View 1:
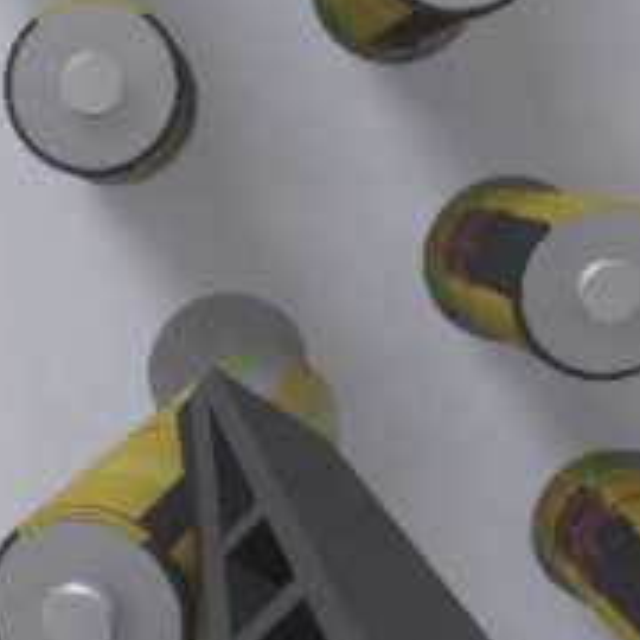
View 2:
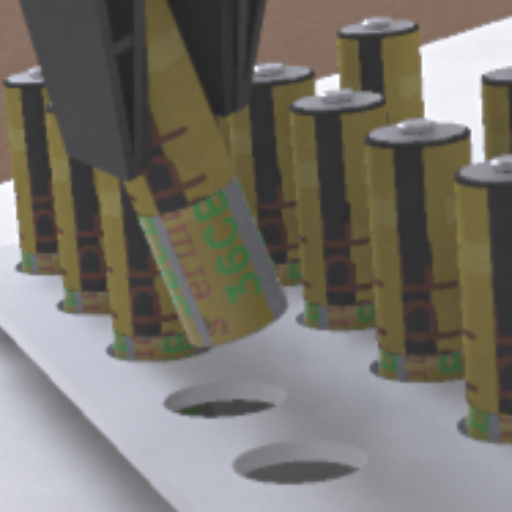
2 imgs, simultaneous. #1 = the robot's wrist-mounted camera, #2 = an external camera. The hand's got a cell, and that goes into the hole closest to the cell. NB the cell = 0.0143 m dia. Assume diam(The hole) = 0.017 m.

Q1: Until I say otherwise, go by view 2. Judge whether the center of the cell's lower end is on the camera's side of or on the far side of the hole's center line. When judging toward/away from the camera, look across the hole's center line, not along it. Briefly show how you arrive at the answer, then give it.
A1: Tip at (240, 324), hole at (224, 398)
Gap along the axis ≈ 11.4 mm
Pushed straight in, it lands at (246, 403)
Its miss has a component of 6.5 px towards the camera
Scale that way ≈ 2.16 px/mm
Offset = 6.5 / 2.16 = 3.0 mm
=> camera's side

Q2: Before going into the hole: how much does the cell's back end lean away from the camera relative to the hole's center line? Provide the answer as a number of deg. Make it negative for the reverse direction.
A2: -3
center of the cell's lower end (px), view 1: (266, 419)
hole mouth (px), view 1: (229, 373)
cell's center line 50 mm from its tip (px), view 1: (84, 616)
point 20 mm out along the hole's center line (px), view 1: (236, 408)
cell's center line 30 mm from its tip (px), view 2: (158, 126)
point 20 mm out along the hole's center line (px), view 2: (213, 259)
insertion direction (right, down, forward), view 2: [0.12, 0.96, 0.25]
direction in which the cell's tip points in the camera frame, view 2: [0.41, 0.89, 0.23]
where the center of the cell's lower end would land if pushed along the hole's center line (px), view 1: (260, 399)

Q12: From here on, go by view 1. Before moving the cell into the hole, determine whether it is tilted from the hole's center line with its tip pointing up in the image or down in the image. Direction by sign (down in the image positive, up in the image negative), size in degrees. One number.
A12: -4

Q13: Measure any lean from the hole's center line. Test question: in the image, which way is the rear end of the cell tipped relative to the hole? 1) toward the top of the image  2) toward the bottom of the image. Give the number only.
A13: 2

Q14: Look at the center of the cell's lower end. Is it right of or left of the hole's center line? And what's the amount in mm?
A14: right, 3.3 mm
